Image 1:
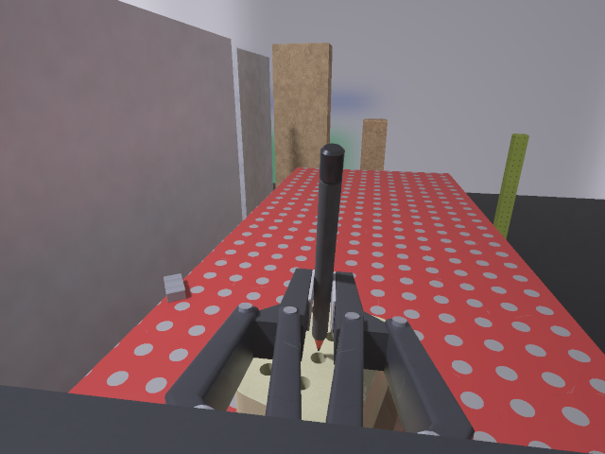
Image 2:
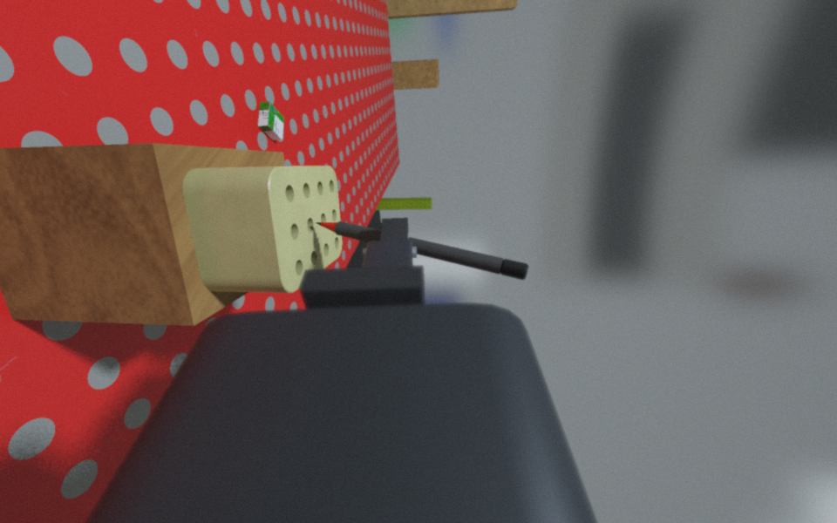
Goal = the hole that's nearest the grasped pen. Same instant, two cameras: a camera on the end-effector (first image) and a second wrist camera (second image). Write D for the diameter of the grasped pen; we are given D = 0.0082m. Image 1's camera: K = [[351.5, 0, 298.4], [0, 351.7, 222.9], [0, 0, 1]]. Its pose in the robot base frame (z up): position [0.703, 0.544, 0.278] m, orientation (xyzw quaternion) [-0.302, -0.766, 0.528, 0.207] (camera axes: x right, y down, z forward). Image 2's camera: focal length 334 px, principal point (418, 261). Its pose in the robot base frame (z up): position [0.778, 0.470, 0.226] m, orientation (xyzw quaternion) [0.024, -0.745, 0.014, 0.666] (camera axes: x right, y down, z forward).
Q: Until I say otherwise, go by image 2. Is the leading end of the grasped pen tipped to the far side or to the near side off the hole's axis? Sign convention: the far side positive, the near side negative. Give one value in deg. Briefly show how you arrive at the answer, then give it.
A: If it were straight, the grasped pen would be seen about 67° from end-on
It's seen about 53° from end-on
Its tail end leans 67 - 53 = 14° to the near side, so its leading end points to the far side
=> 14
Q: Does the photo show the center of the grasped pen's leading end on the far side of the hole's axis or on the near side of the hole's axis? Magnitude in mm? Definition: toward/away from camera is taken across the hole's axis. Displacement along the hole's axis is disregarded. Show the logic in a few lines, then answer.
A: Image 2: leading end at (316, 222), hole at (310, 225)
Image 1: leading end at (318, 350), hole at (318, 357)
Let g be the gap along the axis, d the offset away from image 2's camera, and s the offset downward in image 2
s ≈ -1.4 mm
In image 2 it looks 3.3 mm out along the axis: 0.91 g + 0.41 d = 3.3
In image 1 it looks -0.2 mm across the axis (right is positive): 0.55 d + 0.83 s = -0.2
Solving: g = 2.8 mm, d = 1.7 mm
=> far side, 1.7 mm
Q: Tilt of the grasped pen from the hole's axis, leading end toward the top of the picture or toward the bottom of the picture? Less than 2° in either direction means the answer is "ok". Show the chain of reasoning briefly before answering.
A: Leading end at (316, 222)
50 mm back along its center line: (391, 240)
If it were straight, that would be at (399, 222)
The difference has a component of 17.3 px toward the bottom of the picture
At about 1.79 px/mm, that's 17.3 / 1.79 = 9.7 mm
Its tail end leans asin(9.7 / 50) = 11° that way, so its leading end points toward the top of the picture
=> up
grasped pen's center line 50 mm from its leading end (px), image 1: (322, 291)
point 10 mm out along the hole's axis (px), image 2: (326, 225)
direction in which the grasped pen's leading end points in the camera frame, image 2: [-0.92, -0.23, 0.33]
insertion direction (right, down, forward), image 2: [-0.99, -0.01, 0.11]
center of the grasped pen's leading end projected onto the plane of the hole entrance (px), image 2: (311, 222)
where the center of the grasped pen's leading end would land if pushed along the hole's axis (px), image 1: (318, 354)
